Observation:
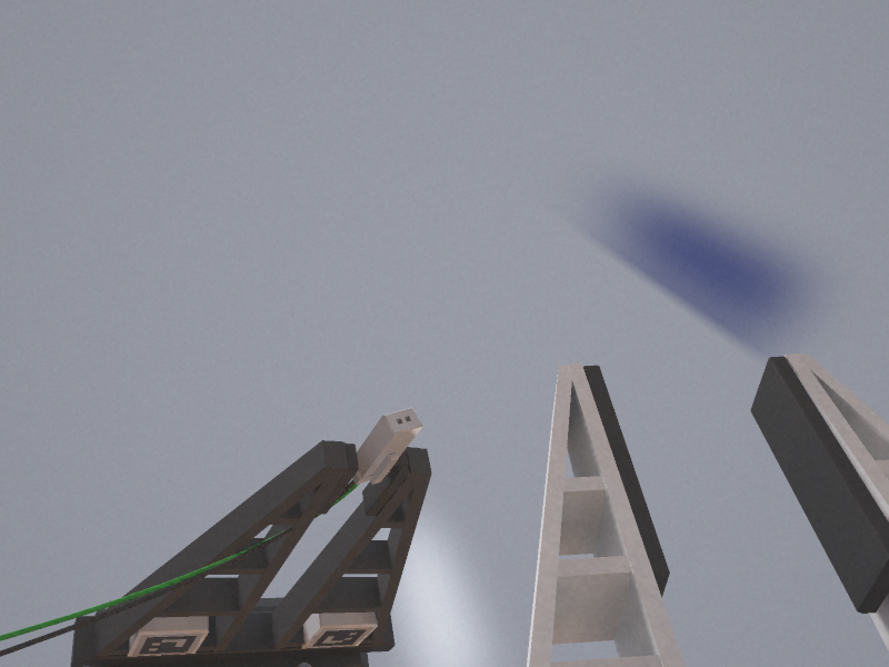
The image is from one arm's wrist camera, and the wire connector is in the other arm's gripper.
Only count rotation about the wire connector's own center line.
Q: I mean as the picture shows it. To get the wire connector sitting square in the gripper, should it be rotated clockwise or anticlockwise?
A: Clockwise
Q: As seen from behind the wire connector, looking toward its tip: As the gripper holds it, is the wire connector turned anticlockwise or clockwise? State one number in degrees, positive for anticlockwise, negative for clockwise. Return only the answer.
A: -22
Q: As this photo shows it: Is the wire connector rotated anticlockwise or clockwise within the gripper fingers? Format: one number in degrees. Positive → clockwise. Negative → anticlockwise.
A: -22
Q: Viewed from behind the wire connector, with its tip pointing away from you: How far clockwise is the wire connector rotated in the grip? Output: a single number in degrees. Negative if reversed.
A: +22
